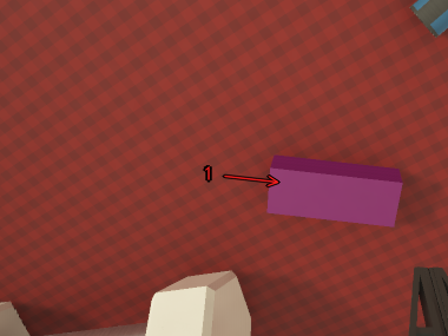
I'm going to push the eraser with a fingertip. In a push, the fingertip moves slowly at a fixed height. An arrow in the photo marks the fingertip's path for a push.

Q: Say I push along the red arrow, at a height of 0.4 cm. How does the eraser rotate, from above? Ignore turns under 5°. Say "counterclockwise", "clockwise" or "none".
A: none
